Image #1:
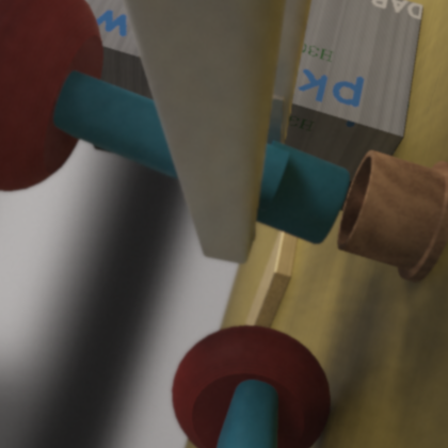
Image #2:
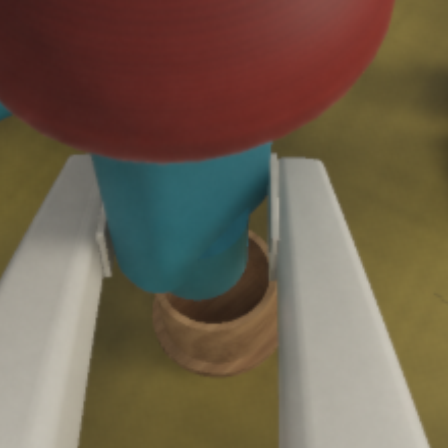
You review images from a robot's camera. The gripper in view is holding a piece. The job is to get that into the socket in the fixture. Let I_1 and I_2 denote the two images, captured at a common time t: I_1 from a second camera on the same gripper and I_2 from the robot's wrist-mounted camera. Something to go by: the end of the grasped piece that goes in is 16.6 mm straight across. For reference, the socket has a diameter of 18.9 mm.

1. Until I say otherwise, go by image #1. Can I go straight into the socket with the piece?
Not yet. Tilt the piece's tail end 5° toward the bottom of the picture and 2° to the far side, pivoting on its leading end. Shift the piece 2.8 mm toward the top of the picture and 1.0 mm to the far side. Then slide it straight in.

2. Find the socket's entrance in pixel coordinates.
[354, 200]

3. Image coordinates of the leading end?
[333, 208]

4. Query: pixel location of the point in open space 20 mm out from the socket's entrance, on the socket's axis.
[261, 172]

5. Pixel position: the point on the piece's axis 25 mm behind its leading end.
[219, 163]

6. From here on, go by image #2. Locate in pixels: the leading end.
[198, 256]

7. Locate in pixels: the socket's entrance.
[214, 274]

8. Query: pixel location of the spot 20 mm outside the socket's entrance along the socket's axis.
[207, 209]

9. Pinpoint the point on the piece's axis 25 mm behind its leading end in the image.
[191, 179]

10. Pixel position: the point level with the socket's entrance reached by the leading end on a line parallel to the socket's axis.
[199, 267]

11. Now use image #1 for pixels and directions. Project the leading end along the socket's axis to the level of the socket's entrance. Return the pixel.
[351, 213]

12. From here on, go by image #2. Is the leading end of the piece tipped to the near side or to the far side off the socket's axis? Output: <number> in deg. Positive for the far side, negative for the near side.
5

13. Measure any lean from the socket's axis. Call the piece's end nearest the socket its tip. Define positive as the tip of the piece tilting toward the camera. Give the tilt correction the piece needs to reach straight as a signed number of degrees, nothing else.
5
